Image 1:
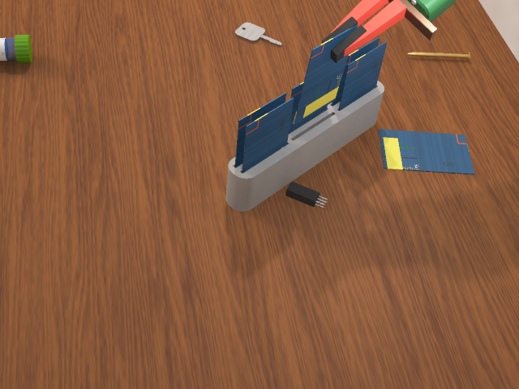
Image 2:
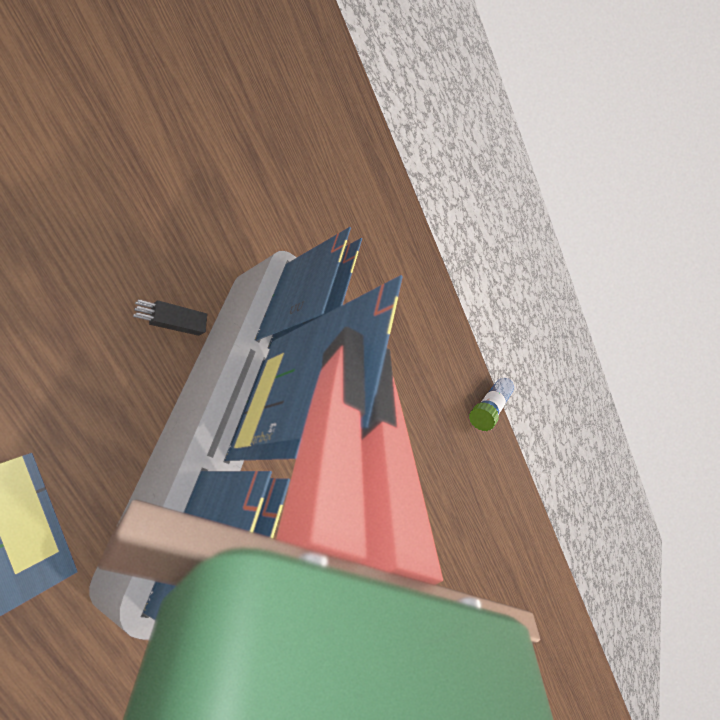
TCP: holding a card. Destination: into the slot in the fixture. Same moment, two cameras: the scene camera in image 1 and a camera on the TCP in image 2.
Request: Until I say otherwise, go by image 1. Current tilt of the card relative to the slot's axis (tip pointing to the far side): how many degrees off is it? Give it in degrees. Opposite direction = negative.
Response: +2.9

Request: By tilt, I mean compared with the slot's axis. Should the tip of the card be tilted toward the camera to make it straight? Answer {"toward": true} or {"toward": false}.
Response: {"toward": true}

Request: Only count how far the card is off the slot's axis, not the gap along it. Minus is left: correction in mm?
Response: 1.7 mm

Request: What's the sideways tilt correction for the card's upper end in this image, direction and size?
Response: Left, 4.3°

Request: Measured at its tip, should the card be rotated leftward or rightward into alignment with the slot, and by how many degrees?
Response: Rightward, 4.3°

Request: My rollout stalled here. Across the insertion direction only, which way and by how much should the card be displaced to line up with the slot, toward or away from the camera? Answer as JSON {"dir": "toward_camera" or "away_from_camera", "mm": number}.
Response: {"dir": "away_from_camera", "mm": 1.6}

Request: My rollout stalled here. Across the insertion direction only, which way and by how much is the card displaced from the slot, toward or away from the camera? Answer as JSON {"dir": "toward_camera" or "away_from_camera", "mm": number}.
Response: {"dir": "toward_camera", "mm": 1.6}

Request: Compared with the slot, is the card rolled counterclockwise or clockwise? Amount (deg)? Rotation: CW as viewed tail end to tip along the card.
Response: Clockwise, 0.2 deg
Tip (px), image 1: [313, 113]
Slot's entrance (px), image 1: [313, 126]
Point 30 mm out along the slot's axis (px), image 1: [318, 100]
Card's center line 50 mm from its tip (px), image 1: [326, 70]
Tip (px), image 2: [253, 391]
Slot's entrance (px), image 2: [233, 399]
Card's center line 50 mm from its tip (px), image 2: [317, 368]
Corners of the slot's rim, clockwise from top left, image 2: [250, 348], [255, 351], [213, 458], [206, 455]
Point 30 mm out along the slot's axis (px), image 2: [268, 391]
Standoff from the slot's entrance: 1.62 cm
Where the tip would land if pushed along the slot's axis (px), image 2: [235, 395]
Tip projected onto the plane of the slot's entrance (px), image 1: [311, 126]

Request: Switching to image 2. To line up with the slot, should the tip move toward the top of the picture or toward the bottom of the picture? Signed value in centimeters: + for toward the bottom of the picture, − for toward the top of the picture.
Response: +0.16

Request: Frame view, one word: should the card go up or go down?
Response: down
